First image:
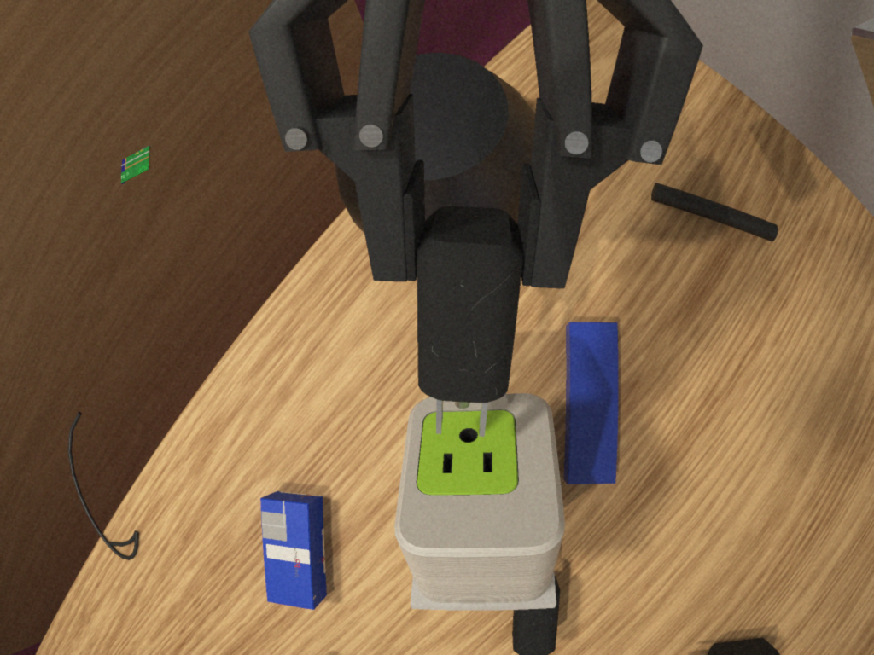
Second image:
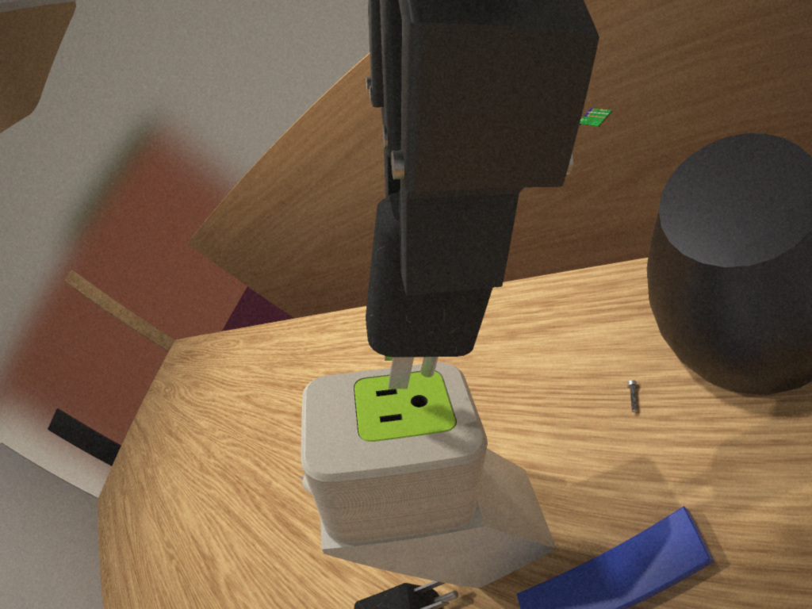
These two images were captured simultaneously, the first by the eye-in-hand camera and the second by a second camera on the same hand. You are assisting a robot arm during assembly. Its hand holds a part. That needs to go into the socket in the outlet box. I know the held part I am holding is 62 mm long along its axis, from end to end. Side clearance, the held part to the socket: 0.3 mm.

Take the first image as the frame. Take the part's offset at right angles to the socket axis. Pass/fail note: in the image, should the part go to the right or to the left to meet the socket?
To the right
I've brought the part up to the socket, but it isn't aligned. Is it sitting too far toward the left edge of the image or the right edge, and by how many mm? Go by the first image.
The left edge, 1 mm
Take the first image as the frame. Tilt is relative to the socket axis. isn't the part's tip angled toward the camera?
yes
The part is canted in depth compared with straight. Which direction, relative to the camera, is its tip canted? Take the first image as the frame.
Toward the camera
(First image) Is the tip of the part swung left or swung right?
It's swung left.
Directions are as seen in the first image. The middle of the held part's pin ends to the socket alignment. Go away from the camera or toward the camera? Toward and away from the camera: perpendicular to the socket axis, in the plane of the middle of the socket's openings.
Toward
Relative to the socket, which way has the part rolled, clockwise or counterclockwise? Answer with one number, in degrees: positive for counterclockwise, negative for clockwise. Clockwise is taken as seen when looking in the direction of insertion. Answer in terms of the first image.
-1
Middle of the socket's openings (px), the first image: (468,449)
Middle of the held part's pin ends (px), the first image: (461,417)
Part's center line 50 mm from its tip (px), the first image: (469,267)
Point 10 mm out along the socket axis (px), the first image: (466,430)
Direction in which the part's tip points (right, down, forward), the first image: [-0.01, 0.85, 0.52]
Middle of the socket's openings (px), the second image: (402,403)
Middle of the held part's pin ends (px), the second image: (410,373)
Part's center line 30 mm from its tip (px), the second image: (424,305)
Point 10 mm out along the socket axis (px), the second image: (402,383)
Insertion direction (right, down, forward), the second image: [0.03, 0.83, 0.56]
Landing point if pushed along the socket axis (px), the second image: (411,399)
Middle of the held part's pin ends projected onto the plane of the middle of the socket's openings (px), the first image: (464,442)
